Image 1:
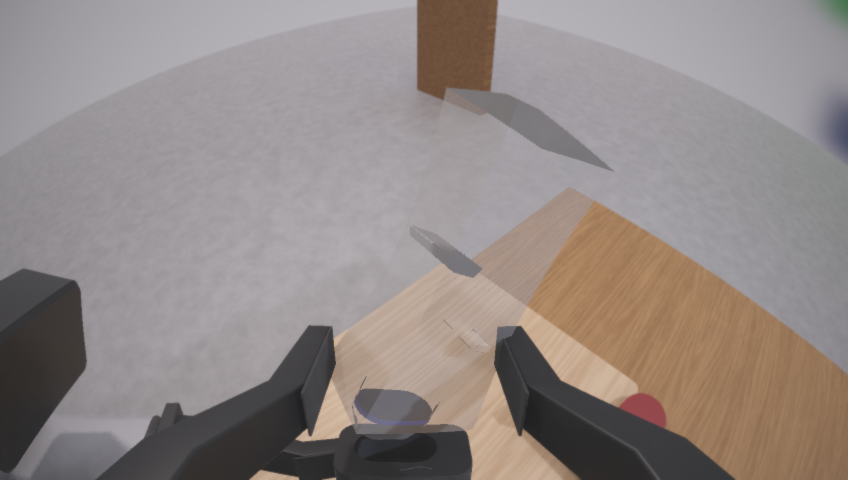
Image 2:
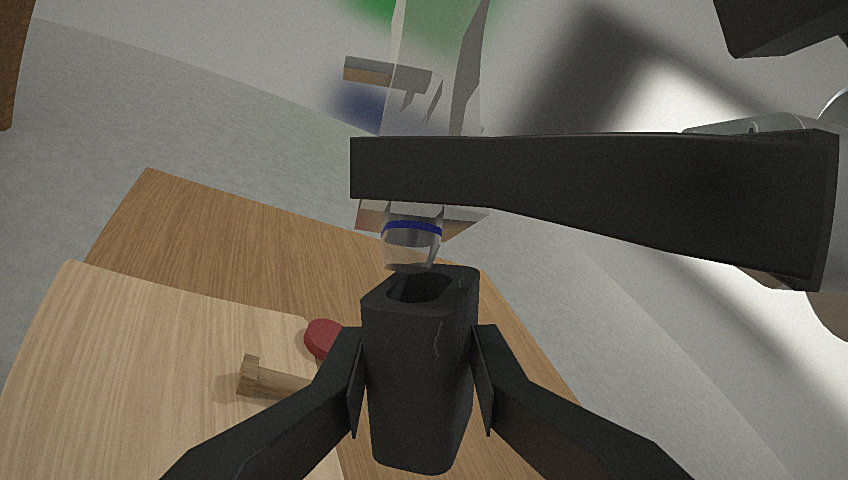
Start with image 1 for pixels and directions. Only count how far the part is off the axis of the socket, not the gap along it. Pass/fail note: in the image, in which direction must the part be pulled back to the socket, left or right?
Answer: Right
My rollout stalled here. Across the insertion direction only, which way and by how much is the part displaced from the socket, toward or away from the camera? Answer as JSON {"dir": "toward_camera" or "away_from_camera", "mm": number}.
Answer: {"dir": "away_from_camera", "mm": 2.7}
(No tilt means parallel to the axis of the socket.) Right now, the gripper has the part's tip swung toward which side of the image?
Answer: Left
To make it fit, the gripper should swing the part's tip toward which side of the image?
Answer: Right
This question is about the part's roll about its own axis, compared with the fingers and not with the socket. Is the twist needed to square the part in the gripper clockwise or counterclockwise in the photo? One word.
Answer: clockwise
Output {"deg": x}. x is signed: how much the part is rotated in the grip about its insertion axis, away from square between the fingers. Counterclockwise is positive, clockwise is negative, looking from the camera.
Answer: {"deg": 28.5}
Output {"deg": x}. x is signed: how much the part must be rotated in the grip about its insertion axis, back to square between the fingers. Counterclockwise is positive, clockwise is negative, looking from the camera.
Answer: {"deg": -28.5}
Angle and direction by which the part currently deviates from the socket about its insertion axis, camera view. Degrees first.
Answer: 28.3° counterclockwise
